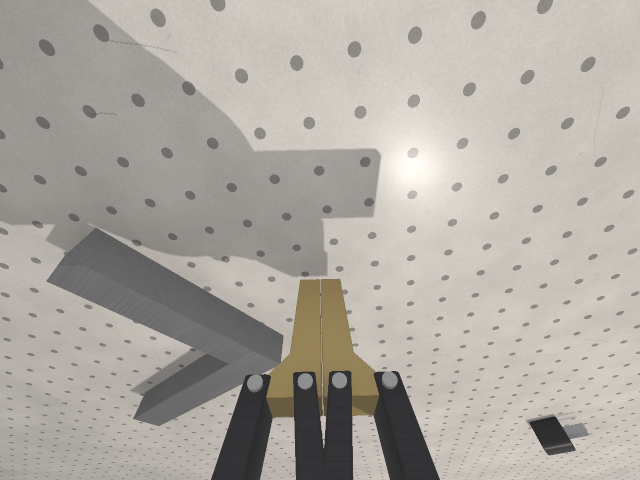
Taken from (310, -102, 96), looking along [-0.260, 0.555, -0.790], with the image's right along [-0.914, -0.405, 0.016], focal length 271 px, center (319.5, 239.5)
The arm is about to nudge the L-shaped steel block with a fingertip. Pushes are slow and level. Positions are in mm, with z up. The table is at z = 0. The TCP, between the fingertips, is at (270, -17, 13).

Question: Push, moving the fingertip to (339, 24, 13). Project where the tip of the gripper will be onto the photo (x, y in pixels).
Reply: (151, 306)

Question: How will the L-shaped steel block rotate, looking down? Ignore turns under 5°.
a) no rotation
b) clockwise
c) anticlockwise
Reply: c
